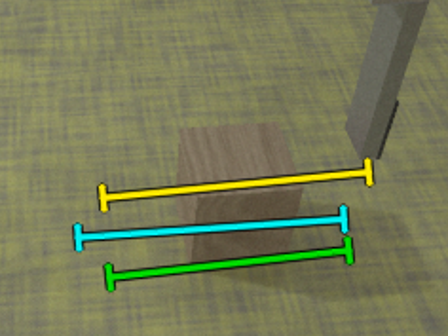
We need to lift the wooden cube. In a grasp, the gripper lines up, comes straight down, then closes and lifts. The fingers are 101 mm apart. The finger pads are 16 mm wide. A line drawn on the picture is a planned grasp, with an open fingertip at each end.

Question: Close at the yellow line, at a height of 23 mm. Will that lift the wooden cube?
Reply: Yes.
